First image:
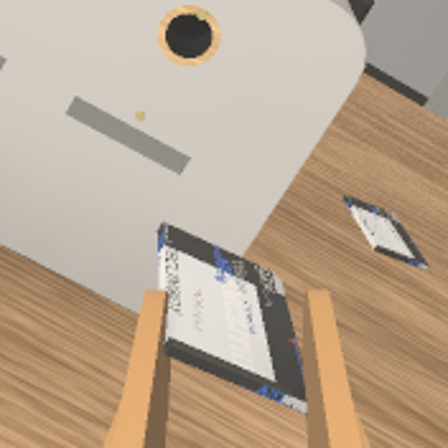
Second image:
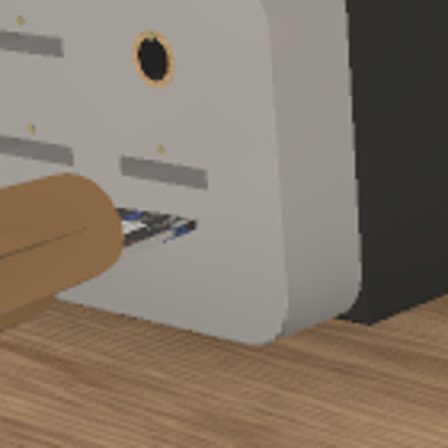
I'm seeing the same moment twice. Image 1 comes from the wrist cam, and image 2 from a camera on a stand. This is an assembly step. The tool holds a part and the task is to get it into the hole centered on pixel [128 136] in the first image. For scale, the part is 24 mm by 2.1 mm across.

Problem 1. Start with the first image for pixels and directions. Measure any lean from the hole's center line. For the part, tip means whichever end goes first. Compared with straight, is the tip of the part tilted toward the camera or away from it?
The tip is tilted 2° toward the camera.
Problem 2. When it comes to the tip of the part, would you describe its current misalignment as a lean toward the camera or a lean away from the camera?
Toward
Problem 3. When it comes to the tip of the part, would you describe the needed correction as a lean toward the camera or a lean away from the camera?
Away
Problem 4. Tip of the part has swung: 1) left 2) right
1
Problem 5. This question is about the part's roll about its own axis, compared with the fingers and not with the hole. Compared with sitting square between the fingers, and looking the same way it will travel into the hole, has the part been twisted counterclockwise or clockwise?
clockwise
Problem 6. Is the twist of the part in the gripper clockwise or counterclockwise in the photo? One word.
clockwise
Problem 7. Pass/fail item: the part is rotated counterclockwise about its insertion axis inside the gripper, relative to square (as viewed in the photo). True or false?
False
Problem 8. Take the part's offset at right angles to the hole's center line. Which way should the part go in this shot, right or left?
It should go left.
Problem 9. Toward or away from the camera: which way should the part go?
Toward the camera
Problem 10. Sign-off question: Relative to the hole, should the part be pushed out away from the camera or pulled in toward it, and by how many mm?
In toward the camera, 8.3 mm
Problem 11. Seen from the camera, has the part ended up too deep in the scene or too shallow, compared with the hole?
Too deep
